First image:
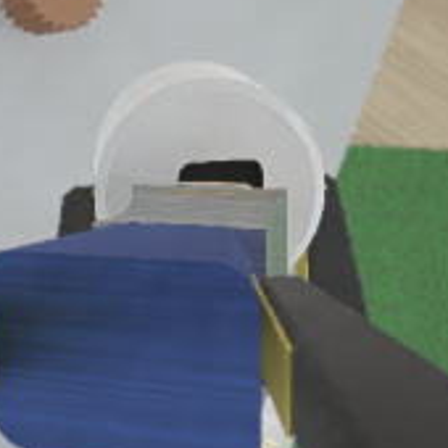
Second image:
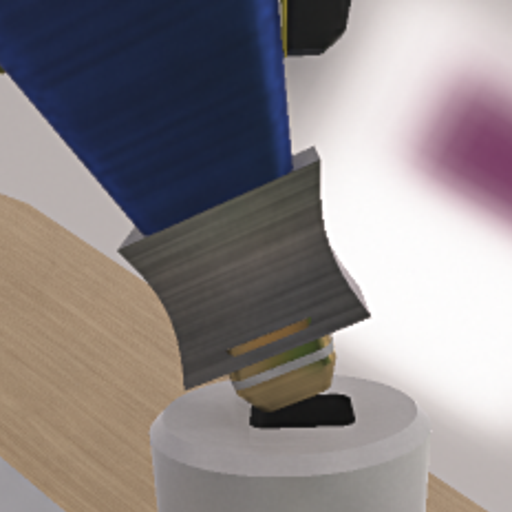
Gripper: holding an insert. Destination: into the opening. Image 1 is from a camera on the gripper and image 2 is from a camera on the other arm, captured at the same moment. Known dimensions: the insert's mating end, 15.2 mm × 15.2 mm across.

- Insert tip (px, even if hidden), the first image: [219, 214]
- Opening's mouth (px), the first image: [221, 202]
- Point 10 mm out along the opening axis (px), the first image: [228, 214]
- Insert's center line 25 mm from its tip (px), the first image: [184, 264]
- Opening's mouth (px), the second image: [301, 410]
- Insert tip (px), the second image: [295, 388]
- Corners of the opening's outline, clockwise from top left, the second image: [252, 396], [349, 393], [357, 426], [248, 429]
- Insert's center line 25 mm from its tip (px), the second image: [230, 224]
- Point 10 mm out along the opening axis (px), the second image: [300, 345]
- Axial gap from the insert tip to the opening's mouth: 0.0039 m
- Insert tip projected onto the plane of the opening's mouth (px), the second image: [296, 413]
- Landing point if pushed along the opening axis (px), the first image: [216, 209]
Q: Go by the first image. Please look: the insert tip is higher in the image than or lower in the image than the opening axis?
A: Lower
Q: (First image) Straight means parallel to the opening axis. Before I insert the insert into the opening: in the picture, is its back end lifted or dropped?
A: Dropped
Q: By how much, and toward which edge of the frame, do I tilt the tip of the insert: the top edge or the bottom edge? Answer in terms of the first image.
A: 5.8° toward the bottom edge
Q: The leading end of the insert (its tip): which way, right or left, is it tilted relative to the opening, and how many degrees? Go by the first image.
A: Right, 19.3°
